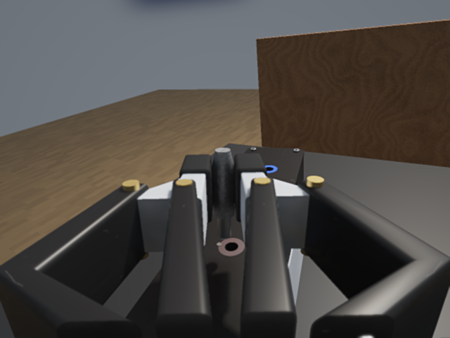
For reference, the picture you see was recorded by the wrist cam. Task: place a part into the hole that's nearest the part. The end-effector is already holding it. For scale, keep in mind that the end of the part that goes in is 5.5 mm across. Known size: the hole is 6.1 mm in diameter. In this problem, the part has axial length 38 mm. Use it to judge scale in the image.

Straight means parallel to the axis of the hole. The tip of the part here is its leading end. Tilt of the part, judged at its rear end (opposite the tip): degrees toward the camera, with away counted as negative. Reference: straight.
-4°
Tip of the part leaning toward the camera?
Yes
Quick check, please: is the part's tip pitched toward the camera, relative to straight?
Yes
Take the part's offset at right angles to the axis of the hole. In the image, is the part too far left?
Yes
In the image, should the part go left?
No
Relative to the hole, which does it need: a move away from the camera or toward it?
away
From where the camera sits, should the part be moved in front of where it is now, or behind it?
behind
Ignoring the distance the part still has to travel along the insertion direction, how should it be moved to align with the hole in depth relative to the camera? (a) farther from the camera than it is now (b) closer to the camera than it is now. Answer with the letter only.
a
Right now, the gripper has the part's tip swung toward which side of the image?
Left
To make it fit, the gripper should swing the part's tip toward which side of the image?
Right
